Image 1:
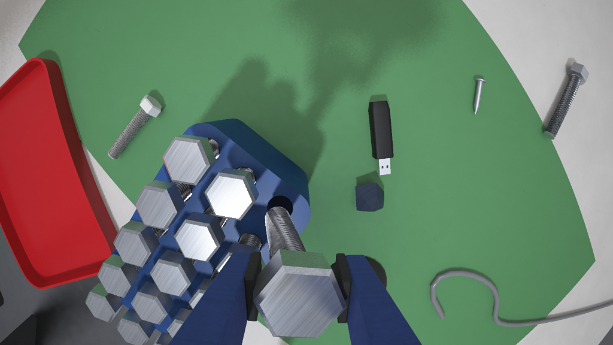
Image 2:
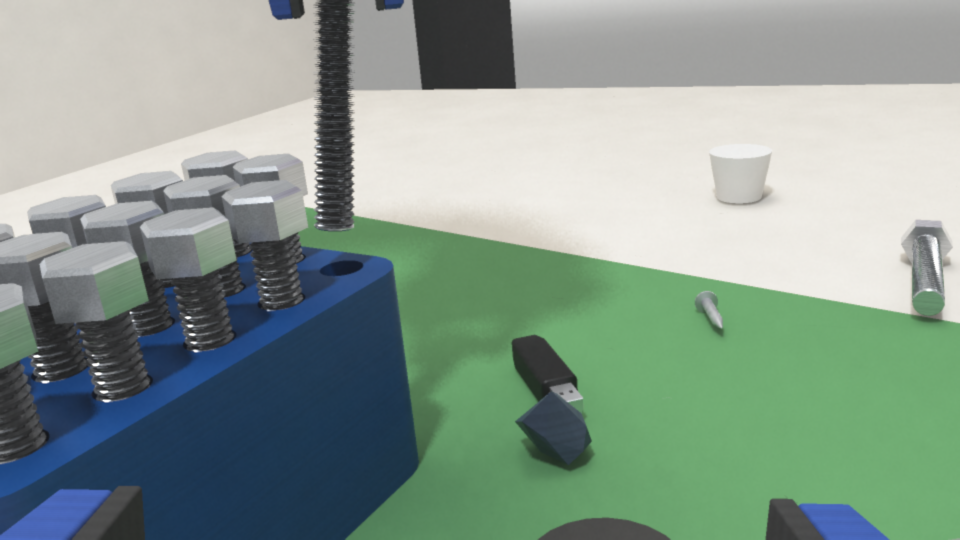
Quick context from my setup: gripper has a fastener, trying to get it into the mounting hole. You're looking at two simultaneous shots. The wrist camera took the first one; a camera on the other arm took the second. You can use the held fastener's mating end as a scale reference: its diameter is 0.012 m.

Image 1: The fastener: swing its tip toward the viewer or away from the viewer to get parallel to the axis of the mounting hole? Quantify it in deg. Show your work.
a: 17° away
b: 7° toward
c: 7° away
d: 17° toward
Tip at (277, 218)
50 mm back along its center line: (288, 258)
If it were straight, that would be at (266, 272)
The difference has a component of 17.2 px toward the viewer
At about 2.76 px/mm, that's 17.2 / 2.76 = 6.2 mm
Its back end leans asin(6.2 / 50) = 7° that way, so its tip points away from the viewer
Final answer: b
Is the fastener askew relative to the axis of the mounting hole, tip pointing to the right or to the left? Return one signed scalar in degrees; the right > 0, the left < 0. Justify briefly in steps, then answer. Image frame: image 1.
Tip at (277, 218)
50 mm back along its center line: (288, 258)
If it were straight, that would be at (266, 272)
The difference has a component of 18.7 px to the right
At about 3.21 px/mm, that's 18.7 / 3.21 = 5.8 mm
Its back end leans asin(5.8 / 50) = 7° that way, so its tip points to the left
Final answer: -7
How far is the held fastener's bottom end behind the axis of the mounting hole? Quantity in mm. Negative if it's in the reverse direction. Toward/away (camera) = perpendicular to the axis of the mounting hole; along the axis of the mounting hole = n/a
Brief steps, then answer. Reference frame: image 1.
Image 1: tip at (277, 218), mounting hole at (280, 208)
Image 2: tip at (334, 227), mounting hole at (341, 268)
Let g be the gap along the axis, d the offset away from image 1's camera, and s the offset to the right in image 1
s ≈ 0.0 mm
In image 1 it looks 5.0 mm out along the axis: 0.32 g + 0.95 d = 5.0
In image 2 it looks 12.1 mm out along the axis: 0.94 g - 0.32 d - 0.09 s = 12.1
Solving: g = 13.2 mm, d = 0.8 mm
Final answer: 0.8
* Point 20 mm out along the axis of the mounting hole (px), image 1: (277, 222)
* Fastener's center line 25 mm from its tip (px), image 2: (334, 142)
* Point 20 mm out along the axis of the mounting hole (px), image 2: (331, 204)
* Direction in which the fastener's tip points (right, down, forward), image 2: [-0.04, 0.97, 0.25]
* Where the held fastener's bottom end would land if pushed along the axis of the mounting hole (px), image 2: (340, 269)
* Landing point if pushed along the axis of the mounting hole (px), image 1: (279, 209)
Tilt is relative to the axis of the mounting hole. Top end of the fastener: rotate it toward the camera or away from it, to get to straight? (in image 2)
Toward
